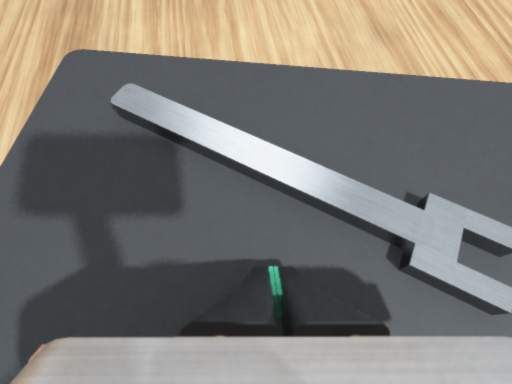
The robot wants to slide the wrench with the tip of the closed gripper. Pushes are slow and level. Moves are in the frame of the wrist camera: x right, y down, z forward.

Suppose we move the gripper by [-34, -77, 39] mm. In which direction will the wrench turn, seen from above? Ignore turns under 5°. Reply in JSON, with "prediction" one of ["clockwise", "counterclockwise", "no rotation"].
{"prediction": "clockwise"}
